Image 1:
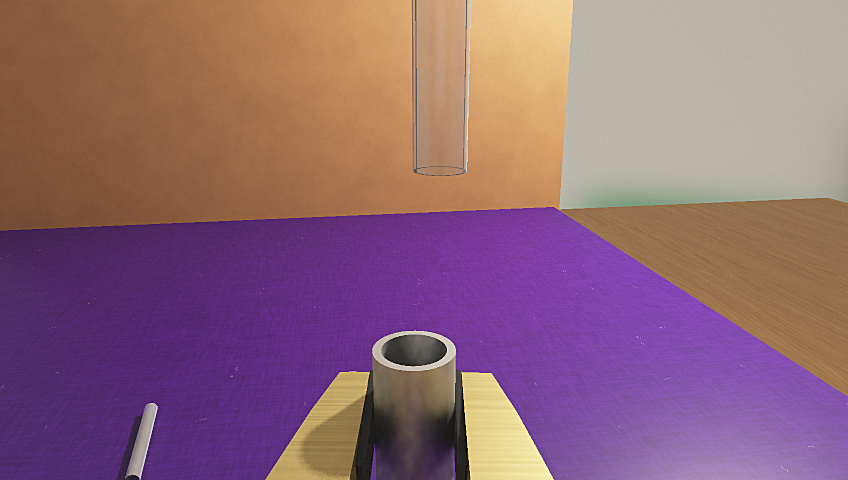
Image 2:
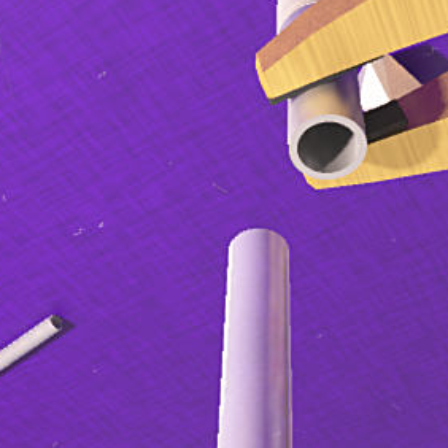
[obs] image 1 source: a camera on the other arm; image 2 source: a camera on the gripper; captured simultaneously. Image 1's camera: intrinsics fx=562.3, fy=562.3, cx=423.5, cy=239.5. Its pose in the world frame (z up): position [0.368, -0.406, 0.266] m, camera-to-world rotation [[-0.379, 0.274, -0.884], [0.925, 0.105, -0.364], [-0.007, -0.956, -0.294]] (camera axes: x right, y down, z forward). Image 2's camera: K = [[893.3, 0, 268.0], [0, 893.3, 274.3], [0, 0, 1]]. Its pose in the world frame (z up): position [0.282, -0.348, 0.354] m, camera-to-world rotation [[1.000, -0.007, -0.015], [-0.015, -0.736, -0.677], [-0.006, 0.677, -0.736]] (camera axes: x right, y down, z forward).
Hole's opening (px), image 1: (414, 349)
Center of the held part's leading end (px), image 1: (439, 170)
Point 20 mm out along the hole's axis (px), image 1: (413, 235)
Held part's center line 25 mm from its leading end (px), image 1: (441, 15)
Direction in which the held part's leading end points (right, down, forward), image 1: [0.00, 0.95, 0.30]
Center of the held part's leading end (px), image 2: (259, 251)
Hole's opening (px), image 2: (327, 148)
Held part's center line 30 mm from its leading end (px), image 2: (256, 399)
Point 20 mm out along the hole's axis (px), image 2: (332, 217)
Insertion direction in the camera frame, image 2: [0.01, -0.67, 0.74]
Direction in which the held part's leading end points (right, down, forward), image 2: [0.01, -0.67, 0.74]
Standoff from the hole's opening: 28.3 mm
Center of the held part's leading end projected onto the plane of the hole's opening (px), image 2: (261, 149)
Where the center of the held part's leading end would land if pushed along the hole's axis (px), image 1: (438, 320)
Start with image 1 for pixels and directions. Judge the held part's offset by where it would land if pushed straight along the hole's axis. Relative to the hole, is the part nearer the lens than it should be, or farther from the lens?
Farther
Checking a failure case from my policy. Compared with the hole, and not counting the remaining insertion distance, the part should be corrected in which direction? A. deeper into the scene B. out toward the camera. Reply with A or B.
B
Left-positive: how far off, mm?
-4.3 mm
